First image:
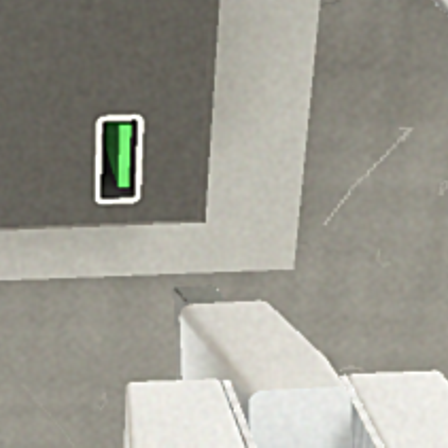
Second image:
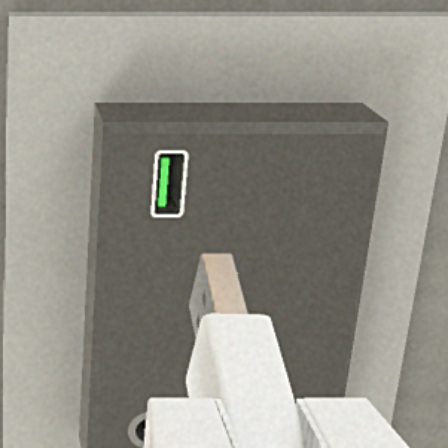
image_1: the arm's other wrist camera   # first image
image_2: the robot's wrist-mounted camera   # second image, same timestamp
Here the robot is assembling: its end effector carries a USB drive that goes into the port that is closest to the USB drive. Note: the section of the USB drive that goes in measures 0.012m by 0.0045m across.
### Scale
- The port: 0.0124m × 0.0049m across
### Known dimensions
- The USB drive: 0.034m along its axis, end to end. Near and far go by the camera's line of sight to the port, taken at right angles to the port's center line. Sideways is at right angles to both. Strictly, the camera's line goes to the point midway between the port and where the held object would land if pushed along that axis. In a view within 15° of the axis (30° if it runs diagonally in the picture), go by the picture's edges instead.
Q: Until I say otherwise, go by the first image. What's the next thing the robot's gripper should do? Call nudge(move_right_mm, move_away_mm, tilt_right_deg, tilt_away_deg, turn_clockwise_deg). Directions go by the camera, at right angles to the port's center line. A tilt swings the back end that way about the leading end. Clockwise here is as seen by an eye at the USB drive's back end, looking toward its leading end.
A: nudge(-1.6, -1.0, -8, 19, 0)
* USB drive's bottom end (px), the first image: (195, 339)
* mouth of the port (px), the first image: (118, 159)
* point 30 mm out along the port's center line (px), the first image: (165, 299)
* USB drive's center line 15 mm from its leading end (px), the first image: (235, 391)
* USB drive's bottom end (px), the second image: (209, 279)
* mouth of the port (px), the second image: (169, 184)
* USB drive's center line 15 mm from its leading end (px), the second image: (230, 366)
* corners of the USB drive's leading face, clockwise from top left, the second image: (200, 252), (232, 252), (217, 305), (188, 305)
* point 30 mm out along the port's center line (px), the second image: (210, 261)
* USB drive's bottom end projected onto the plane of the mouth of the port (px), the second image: (159, 182)
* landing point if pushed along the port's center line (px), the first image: (132, 162)
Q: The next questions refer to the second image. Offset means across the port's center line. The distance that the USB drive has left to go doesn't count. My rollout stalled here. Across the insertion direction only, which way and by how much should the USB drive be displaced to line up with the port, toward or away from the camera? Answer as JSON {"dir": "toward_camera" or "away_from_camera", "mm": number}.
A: {"dir": "away_from_camera", "mm": 1.2}
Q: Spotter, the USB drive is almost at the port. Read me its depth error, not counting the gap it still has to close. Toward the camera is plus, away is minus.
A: +1.2 mm
